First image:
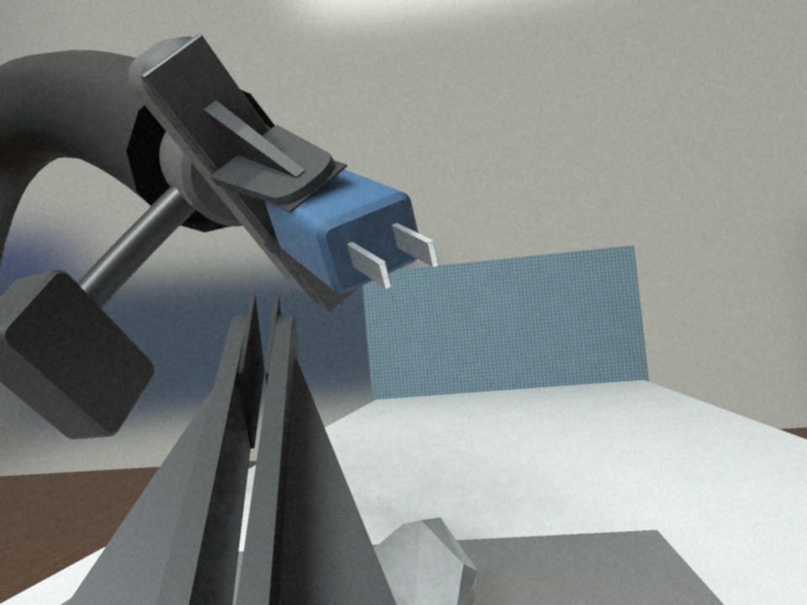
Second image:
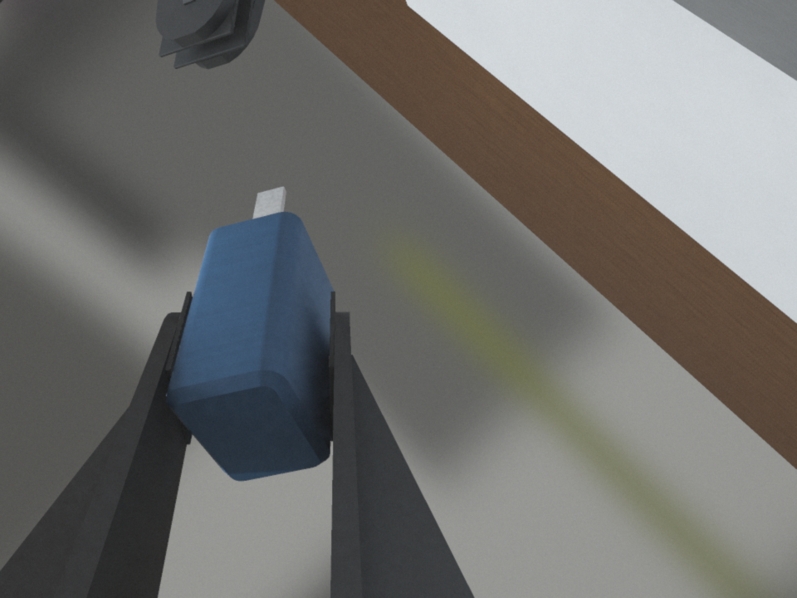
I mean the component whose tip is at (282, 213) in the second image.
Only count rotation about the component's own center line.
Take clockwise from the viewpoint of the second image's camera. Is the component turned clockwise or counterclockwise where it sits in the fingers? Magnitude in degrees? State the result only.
18° counterclockwise
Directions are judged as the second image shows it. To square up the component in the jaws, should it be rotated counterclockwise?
no
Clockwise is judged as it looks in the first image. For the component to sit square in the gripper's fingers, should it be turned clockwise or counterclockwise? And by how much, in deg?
18° counterclockwise
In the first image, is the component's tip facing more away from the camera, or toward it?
toward
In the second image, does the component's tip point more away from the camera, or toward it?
away
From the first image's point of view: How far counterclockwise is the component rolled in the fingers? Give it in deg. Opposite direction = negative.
-18
